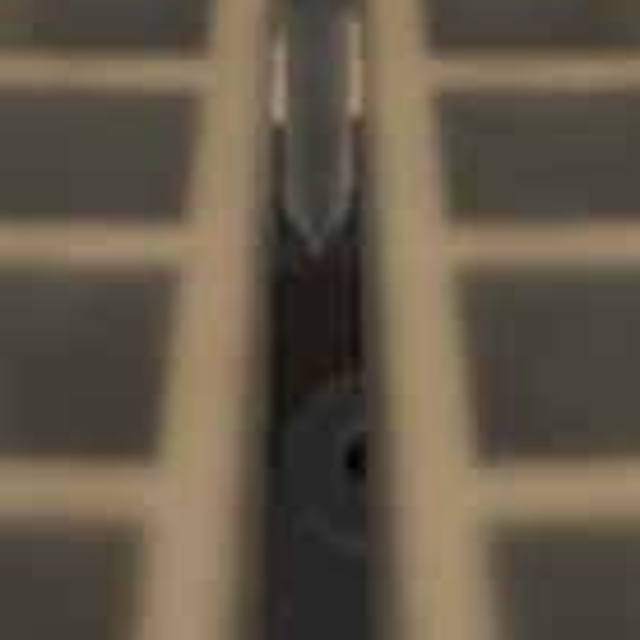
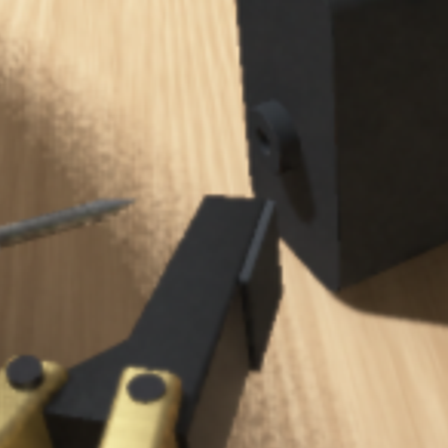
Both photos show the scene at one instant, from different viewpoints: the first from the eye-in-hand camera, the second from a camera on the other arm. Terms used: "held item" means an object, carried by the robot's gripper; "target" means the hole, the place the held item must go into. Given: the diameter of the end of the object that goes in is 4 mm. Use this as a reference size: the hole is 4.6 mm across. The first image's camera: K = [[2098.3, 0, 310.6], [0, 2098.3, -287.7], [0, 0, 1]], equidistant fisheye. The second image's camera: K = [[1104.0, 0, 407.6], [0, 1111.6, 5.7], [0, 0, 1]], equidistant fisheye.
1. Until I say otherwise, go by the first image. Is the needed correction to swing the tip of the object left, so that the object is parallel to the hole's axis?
No
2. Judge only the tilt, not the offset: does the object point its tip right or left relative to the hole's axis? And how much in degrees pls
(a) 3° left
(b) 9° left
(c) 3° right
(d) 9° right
b
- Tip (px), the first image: (317, 246)
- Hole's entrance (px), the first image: (373, 450)
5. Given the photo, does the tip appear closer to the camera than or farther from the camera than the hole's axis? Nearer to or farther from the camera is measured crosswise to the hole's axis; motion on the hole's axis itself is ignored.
Farther
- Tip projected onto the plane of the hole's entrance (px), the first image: (374, 413)
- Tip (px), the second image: (136, 200)
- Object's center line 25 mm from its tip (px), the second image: (9, 235)
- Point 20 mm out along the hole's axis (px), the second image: (170, 175)
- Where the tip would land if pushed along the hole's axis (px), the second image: (263, 153)
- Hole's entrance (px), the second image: (263, 141)
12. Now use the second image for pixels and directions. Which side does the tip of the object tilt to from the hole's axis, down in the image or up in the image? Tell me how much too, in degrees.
Down, 4°
